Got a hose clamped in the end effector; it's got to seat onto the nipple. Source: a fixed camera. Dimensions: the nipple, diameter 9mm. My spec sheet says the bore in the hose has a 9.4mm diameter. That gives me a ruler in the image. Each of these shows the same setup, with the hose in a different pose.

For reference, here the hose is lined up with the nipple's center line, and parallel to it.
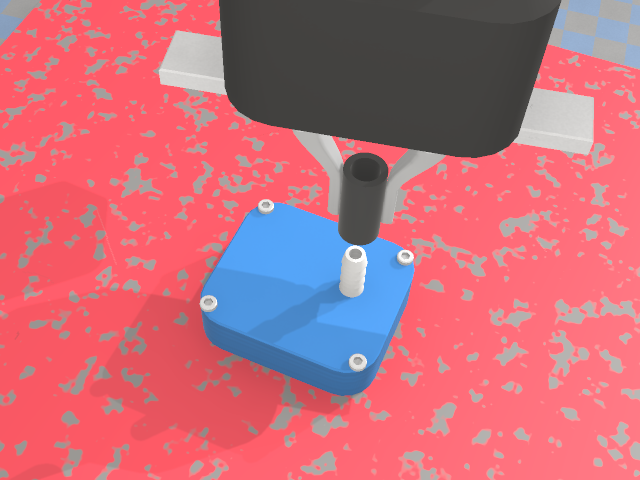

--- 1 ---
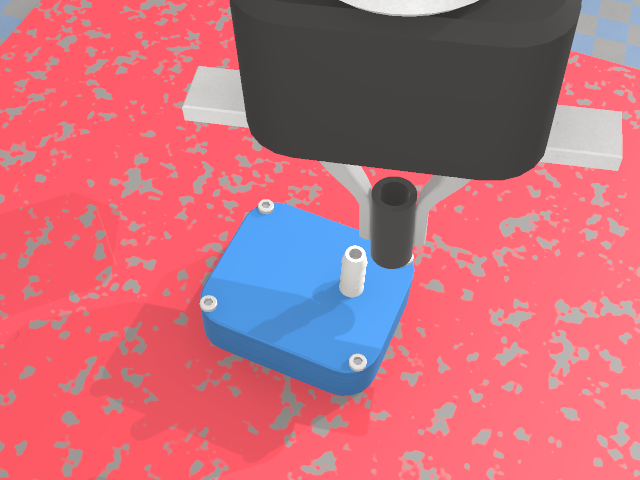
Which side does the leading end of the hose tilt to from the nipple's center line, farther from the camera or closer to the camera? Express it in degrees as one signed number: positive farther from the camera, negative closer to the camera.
0
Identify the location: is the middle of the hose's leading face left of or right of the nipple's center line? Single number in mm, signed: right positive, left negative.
11.8
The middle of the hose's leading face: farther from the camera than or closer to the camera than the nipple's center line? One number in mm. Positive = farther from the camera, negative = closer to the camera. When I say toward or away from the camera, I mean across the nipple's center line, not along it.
-5.4
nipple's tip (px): (355, 253)

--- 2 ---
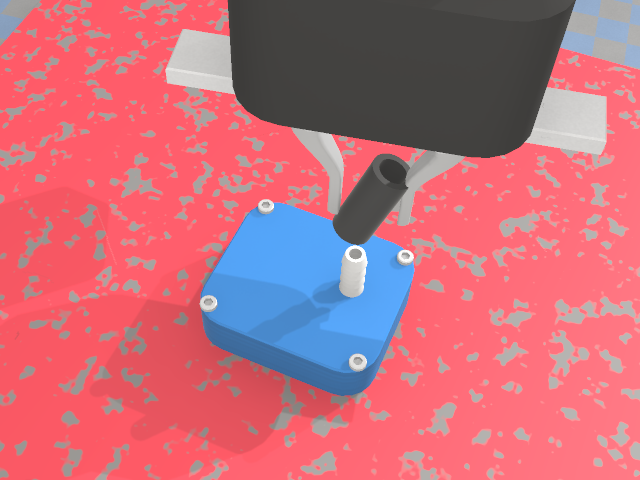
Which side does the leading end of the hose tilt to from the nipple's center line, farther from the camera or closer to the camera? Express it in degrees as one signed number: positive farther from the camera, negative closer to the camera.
-3
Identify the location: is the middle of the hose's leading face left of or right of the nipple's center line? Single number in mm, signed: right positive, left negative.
-2.3
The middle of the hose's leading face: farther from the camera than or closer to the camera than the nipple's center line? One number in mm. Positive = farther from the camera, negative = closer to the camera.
-2.0
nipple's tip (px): (355, 253)

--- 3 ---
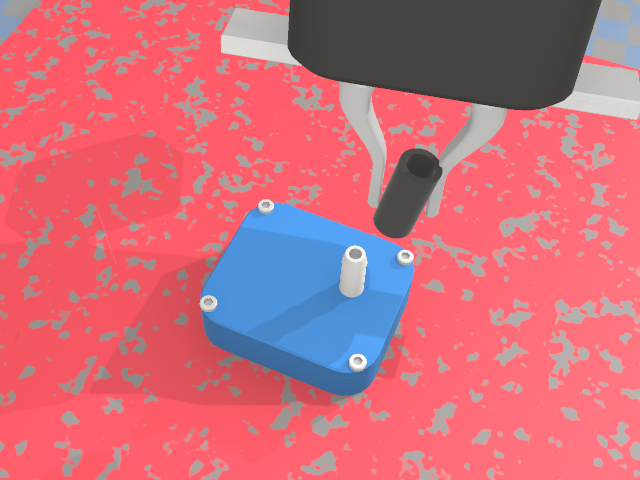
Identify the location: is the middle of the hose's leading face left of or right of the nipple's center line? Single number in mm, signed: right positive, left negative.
10.9
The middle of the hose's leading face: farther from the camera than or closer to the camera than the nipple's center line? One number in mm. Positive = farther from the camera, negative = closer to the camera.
5.2
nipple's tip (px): (355, 253)
